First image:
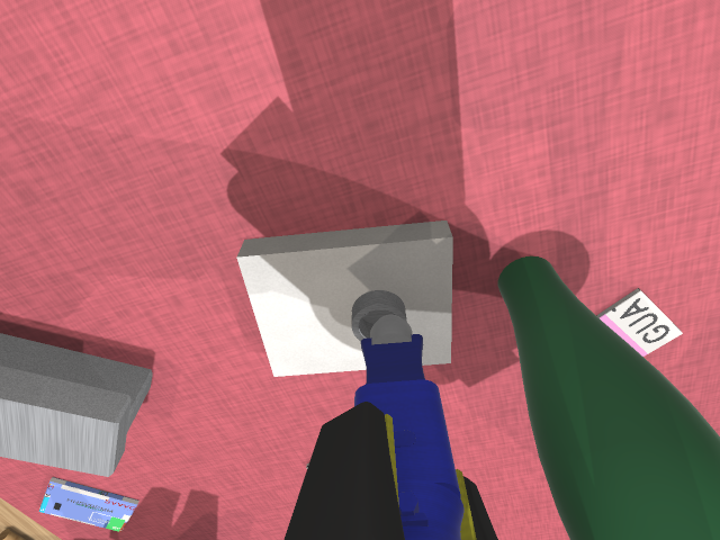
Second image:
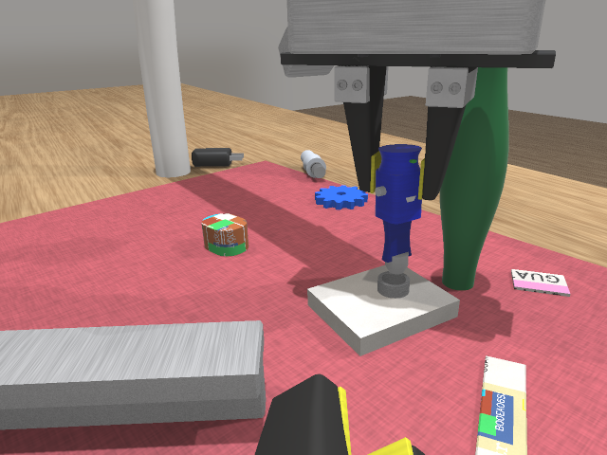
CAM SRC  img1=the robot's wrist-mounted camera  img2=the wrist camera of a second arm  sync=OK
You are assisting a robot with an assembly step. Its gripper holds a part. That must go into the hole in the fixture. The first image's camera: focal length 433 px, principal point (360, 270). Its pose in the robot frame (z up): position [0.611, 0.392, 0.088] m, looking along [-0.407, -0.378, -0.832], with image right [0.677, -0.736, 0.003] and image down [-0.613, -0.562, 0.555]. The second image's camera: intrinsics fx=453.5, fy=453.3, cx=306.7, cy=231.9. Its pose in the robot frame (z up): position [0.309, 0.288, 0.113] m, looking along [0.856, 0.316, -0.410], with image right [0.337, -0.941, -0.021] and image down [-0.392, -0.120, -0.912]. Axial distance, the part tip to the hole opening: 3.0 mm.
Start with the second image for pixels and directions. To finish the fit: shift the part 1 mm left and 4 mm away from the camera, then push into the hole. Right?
Not yet. That move goes the wrong way. Swing the part's back end 2° towards the camera, pivoting on its tip. Shift the part 1 mm left and 4 mm towards the camera. Then push it straight in.
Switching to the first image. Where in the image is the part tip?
(390, 325)
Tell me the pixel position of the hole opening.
(379, 326)
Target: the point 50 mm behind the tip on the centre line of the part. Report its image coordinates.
(403, 463)
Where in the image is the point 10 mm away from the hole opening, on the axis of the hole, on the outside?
(380, 347)
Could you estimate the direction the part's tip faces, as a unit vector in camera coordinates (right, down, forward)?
[0.00, -0.51, 0.86]
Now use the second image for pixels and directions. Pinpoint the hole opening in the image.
(393, 278)
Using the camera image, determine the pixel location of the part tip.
(396, 270)
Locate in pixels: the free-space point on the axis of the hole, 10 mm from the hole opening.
(394, 263)
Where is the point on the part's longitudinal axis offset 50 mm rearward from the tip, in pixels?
(398, 190)
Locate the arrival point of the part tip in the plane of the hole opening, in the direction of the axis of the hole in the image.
(396, 275)
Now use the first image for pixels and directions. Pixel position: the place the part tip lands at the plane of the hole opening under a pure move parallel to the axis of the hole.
(389, 319)
